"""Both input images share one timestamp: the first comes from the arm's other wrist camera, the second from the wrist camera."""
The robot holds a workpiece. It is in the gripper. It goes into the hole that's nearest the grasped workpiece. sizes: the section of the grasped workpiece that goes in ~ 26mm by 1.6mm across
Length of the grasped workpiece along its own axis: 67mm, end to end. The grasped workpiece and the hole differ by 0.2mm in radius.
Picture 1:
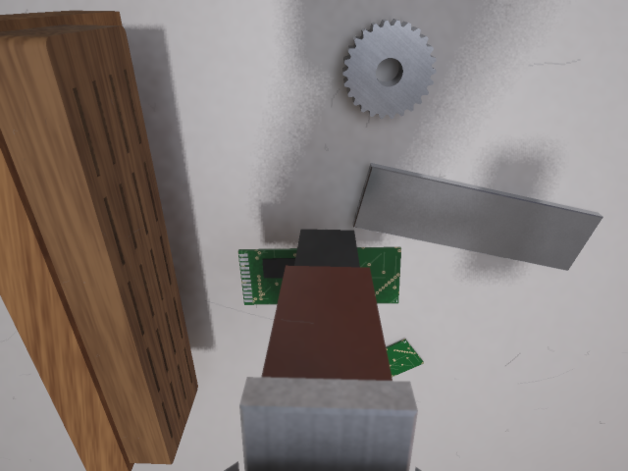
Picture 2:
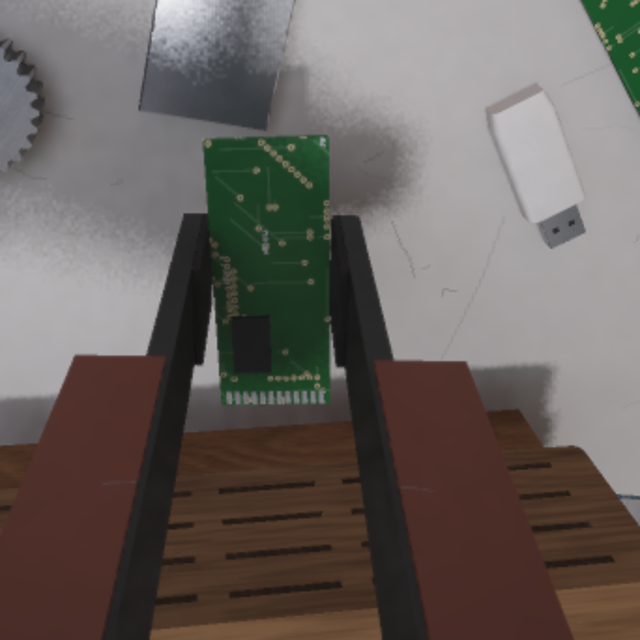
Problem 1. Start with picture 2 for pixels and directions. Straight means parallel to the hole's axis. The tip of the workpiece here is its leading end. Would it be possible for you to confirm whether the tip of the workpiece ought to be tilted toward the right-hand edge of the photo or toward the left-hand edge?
It ought to be tilted toward the left-hand edge.
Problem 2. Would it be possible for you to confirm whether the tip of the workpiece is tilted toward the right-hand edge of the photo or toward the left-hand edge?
It is tilted toward the right-hand edge.
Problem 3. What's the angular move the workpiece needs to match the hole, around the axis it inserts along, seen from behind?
8 degrees counterclockwise
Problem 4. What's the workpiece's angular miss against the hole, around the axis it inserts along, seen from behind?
8 degrees clockwise
